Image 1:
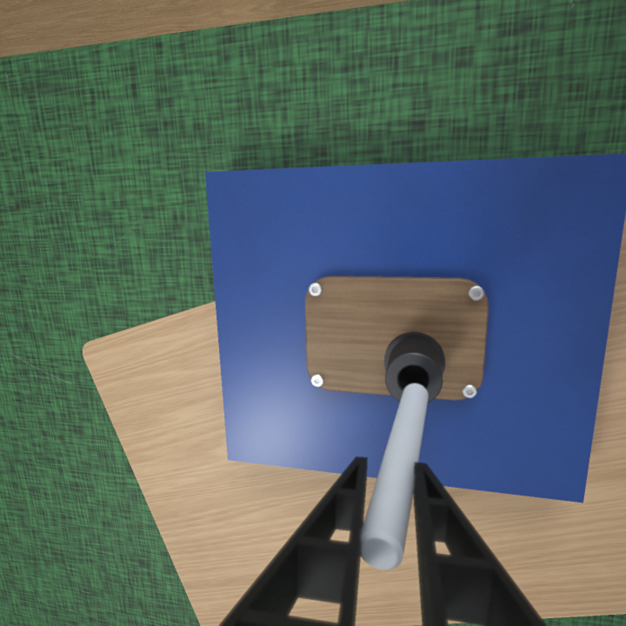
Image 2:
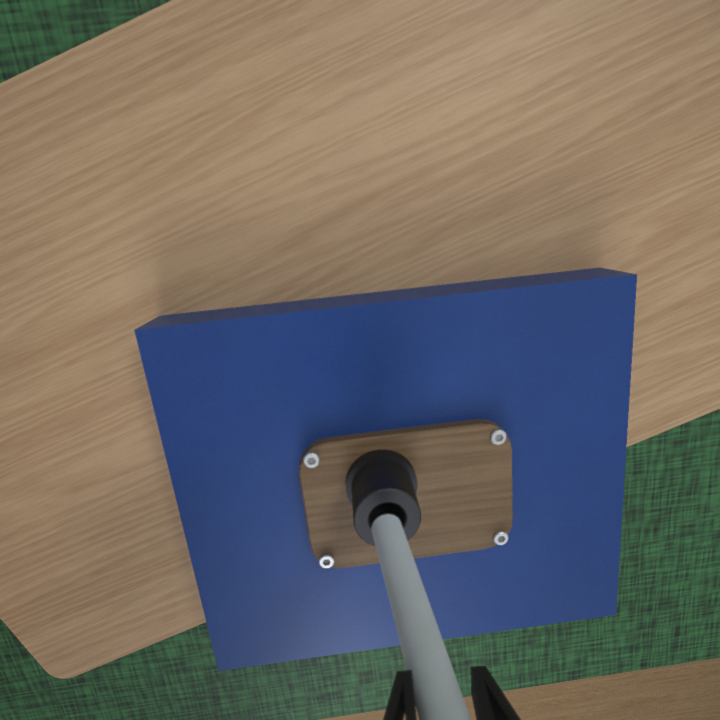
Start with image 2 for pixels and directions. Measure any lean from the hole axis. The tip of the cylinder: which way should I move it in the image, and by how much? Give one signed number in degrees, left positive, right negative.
-5°
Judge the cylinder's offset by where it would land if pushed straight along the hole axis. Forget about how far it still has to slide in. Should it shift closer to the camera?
No
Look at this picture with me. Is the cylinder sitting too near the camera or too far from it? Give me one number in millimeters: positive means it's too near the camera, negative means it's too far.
+2.8 mm
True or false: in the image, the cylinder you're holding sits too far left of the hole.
True
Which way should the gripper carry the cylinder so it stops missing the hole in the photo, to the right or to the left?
It should carry it to the right.
